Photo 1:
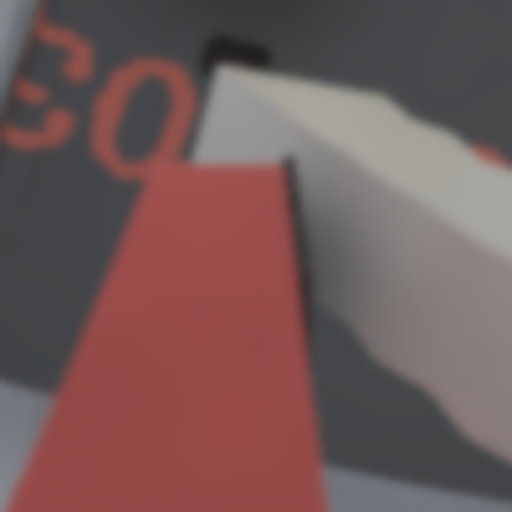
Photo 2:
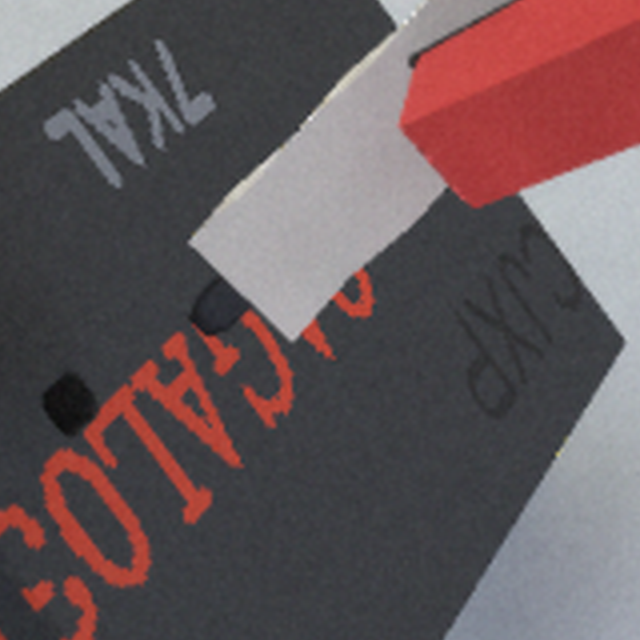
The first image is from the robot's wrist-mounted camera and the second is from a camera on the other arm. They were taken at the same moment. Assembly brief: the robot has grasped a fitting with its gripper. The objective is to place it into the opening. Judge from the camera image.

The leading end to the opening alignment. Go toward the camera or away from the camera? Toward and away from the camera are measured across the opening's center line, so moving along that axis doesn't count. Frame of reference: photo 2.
Toward

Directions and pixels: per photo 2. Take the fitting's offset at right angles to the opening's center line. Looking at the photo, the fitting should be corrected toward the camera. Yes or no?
Yes

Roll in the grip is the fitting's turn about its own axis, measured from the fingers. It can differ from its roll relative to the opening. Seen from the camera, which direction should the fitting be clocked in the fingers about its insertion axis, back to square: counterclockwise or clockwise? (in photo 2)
counterclockwise

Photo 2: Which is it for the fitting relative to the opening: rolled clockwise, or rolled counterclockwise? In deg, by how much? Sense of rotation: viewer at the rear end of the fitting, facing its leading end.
Counterclockwise, 2°

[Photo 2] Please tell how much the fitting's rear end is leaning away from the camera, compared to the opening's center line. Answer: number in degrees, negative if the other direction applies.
11

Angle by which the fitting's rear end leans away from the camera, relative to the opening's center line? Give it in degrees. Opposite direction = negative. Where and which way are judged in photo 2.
11

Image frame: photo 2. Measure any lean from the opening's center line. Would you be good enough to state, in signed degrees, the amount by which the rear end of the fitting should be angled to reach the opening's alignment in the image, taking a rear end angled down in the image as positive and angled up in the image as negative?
+11°
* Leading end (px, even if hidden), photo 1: (259, 123)
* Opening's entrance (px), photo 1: (235, 62)
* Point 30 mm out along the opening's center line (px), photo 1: (262, 222)
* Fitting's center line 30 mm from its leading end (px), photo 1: (439, 250)
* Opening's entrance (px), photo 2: (70, 403)
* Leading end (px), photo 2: (203, 321)
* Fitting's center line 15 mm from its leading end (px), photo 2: (364, 160)
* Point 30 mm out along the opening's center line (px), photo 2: (414, 185)
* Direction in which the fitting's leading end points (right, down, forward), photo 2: [-0.67, 0.67, 0.31]
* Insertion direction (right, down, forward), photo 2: [-0.72, 0.48, 0.50]
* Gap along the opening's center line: 11.4 mm
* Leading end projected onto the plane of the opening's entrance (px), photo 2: (80, 399)
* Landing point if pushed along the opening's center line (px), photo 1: (249, 69)
